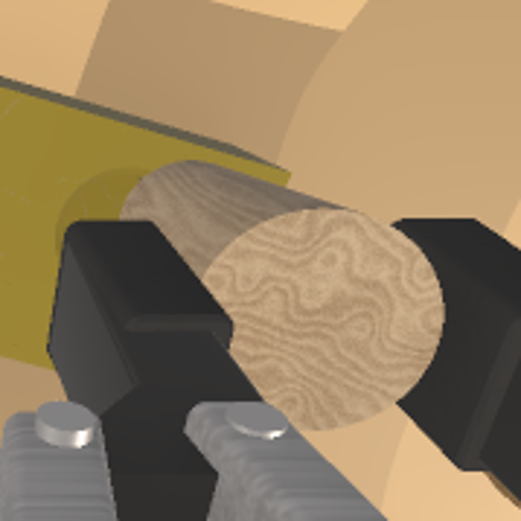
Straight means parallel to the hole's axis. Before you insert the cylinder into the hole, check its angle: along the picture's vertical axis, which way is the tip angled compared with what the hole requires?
Down

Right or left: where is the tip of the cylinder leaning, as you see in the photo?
right

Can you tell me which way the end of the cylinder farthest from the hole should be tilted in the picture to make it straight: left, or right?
Right

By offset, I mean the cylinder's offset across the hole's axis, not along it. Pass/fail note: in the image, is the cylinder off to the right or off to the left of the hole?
Off to the right

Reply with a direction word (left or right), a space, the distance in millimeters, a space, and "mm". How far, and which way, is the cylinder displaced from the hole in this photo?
right 1.3 mm

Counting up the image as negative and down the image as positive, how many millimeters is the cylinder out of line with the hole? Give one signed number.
-9.4 mm

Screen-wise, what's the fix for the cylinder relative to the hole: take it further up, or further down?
Take it further down on the screen.
